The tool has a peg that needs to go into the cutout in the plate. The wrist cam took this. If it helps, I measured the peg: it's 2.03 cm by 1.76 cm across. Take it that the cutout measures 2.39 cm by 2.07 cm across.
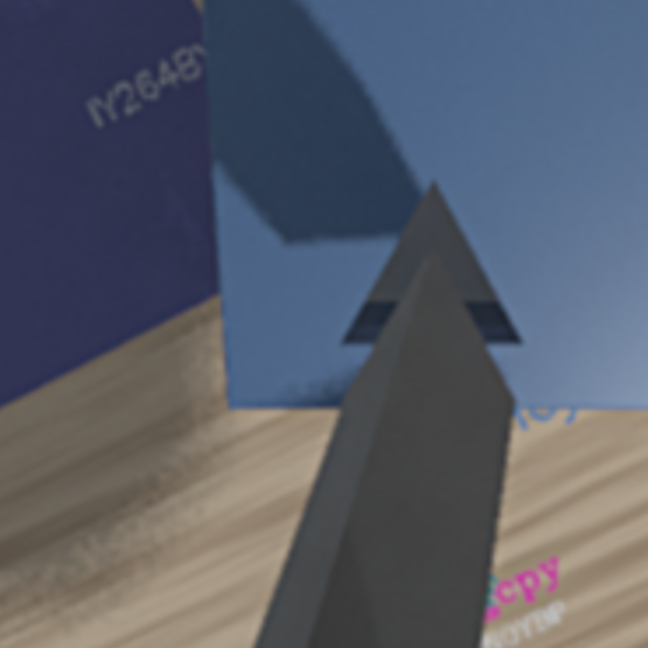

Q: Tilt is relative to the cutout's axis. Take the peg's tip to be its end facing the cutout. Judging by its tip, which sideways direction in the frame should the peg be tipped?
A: Left
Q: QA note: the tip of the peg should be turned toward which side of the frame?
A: Left
